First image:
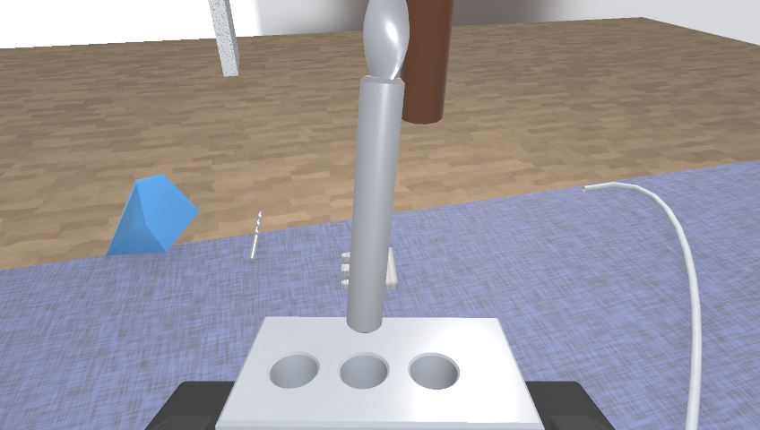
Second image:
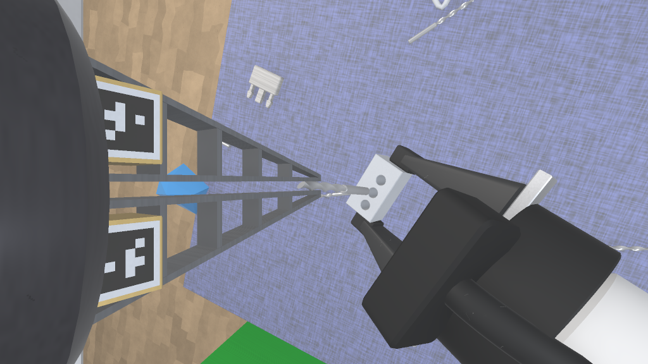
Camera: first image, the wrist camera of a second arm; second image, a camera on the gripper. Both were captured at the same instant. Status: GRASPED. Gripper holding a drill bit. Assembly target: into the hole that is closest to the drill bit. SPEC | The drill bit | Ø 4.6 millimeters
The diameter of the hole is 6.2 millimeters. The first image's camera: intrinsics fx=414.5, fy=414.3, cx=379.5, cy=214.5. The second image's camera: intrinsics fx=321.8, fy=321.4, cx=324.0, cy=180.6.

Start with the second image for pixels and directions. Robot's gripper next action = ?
Tilt the drill bit's tail end 4° down in the image and 3° away from the camera, pivoting on its leading end. Shift the drill bit 1.3 mm down in the image and 1.5 mm toward the camera. Then guide it straight in.
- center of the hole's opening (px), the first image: (363, 369)
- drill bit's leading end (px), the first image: (363, 324)
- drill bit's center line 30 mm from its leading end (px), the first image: (382, 81)
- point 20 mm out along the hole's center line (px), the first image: (360, 228)
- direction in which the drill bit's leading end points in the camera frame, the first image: [-0.08, 0.93, 0.37]
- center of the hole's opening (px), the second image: (372, 192)
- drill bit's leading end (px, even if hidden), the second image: (366, 191)
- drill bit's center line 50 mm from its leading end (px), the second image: (323, 187)
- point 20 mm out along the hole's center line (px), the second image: (357, 194)
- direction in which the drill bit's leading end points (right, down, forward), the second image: [0.51, 0.07, 0.86]
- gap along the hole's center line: 5.6 mm
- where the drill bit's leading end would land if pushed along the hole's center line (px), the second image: (370, 191)
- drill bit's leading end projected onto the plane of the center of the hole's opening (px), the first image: (364, 359)
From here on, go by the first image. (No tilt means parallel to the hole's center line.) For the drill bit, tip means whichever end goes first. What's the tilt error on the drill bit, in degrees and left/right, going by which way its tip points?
5° left
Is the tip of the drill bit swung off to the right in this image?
No.
